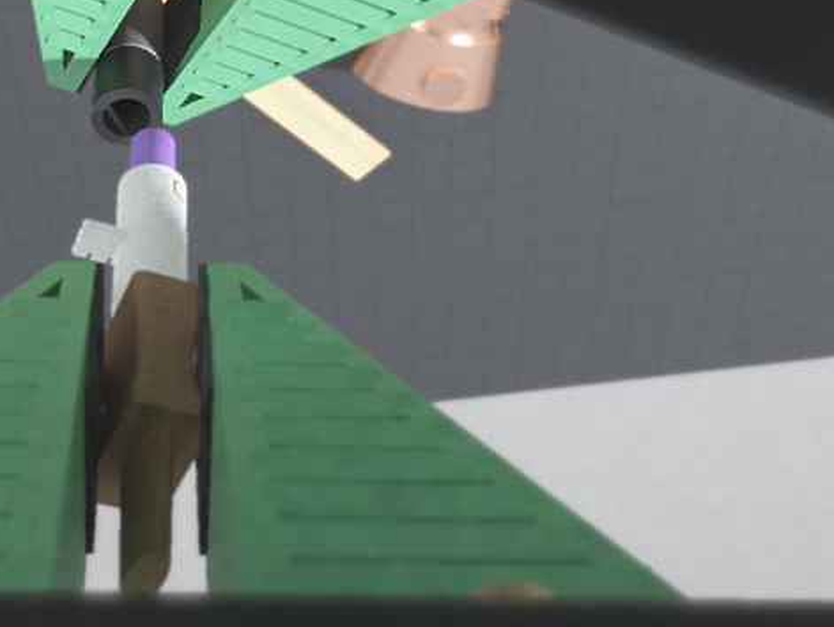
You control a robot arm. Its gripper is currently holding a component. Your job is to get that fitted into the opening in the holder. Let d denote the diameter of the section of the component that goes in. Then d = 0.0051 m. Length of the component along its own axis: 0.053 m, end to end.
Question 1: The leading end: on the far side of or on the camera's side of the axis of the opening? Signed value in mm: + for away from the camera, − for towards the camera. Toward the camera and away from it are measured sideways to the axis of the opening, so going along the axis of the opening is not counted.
0.1
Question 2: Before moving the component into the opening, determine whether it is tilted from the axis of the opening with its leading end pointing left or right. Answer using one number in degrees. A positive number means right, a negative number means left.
0
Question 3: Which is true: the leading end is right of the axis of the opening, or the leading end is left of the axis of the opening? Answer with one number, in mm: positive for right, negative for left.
3.1
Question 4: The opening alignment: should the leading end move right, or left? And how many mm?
3.1 mm left
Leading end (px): (152, 144)
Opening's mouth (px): (127, 117)
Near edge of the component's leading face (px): (153, 126)
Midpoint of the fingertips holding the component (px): (150, 341)
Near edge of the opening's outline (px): (127, 98)
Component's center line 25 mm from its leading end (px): (149, 305)
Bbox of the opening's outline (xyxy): [103, 98, 151, 136]
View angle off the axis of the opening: 38°
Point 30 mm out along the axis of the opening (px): (117, 306)
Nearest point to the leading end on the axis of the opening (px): (125, 142)
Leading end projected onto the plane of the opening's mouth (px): (153, 119)
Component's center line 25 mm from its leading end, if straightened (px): (149, 305)
